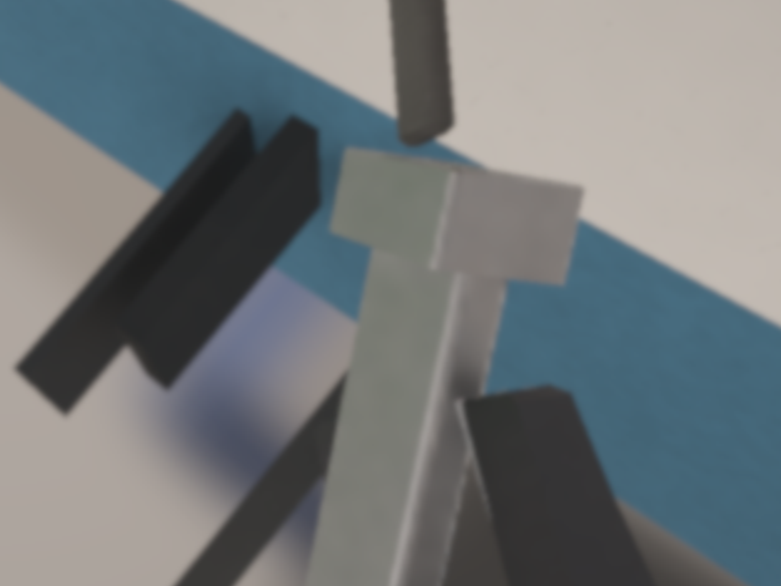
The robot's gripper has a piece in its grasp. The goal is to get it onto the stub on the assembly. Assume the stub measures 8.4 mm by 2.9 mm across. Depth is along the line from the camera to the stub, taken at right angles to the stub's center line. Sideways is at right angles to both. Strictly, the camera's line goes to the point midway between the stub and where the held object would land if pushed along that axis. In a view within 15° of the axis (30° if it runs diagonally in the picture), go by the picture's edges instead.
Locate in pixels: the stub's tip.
(426, 139)
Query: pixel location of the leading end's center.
(455, 165)
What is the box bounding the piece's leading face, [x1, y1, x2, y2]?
[342, 146, 591, 186]
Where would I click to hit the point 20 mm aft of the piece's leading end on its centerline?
(411, 378)
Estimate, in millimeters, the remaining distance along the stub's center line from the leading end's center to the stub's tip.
3.3 mm
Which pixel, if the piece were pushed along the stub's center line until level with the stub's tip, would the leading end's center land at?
(453, 129)
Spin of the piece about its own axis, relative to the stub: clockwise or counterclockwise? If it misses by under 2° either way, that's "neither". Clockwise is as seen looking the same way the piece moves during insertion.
Clockwise
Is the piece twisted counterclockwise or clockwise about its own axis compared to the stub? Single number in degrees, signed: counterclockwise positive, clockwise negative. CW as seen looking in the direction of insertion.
-11
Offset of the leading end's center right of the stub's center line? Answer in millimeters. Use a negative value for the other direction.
2.3
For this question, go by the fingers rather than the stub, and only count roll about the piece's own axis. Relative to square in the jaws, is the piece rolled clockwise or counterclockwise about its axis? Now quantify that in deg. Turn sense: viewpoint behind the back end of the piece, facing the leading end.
4° clockwise
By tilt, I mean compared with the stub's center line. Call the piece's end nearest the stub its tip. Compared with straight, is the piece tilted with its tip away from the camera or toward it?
It's tilted with its tip toward the camera.
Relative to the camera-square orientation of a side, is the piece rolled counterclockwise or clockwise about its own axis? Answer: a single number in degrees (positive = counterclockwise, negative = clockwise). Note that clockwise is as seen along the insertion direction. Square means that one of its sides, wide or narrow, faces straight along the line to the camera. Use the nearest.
-35
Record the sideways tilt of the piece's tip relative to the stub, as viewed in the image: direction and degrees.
Right, 14°
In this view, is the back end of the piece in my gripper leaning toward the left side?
Yes
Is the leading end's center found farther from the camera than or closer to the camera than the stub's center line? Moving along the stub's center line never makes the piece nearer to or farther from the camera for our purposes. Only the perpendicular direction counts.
Closer
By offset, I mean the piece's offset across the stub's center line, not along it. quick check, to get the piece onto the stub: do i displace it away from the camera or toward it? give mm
away from the camera, 4.2 mm
